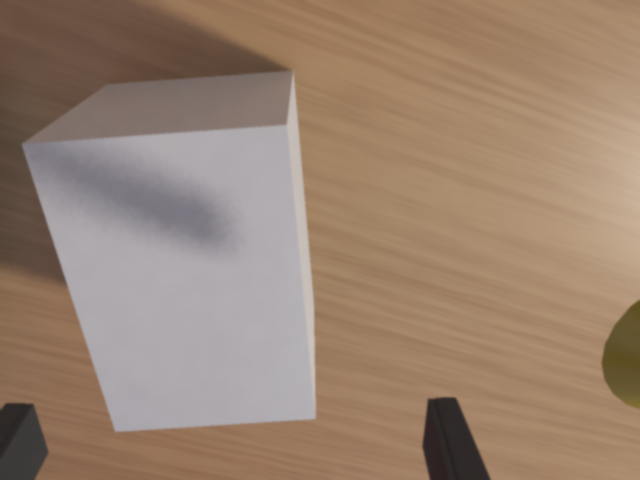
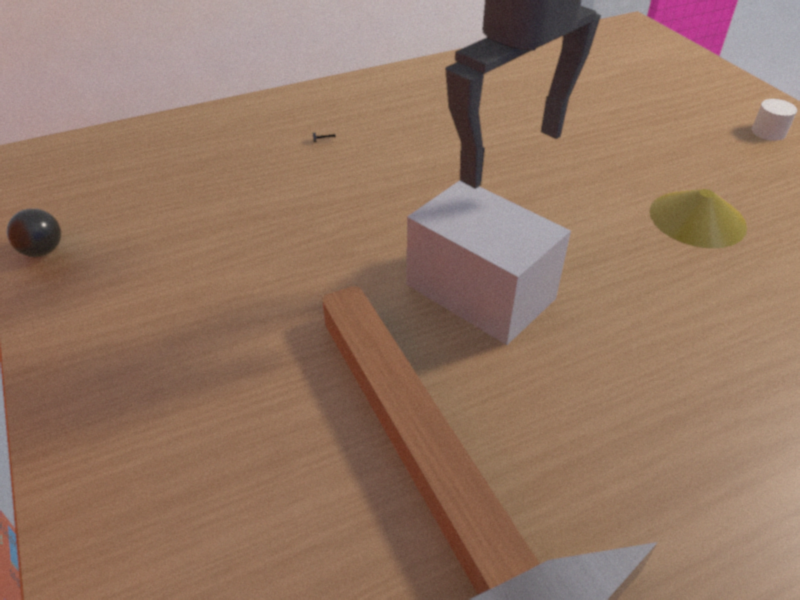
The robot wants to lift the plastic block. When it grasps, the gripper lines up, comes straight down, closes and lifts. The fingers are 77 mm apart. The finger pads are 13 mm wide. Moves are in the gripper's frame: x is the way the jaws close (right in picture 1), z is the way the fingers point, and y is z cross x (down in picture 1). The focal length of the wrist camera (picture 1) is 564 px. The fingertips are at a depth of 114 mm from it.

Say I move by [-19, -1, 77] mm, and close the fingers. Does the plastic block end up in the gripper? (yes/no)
yes

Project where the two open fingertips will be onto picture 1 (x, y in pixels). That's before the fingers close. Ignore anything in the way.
[82, 242] and [323, 240]

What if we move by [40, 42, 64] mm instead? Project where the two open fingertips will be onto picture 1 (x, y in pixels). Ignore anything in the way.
[269, 373] and [495, 370]

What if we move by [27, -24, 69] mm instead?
[217, 184] and [481, 182]
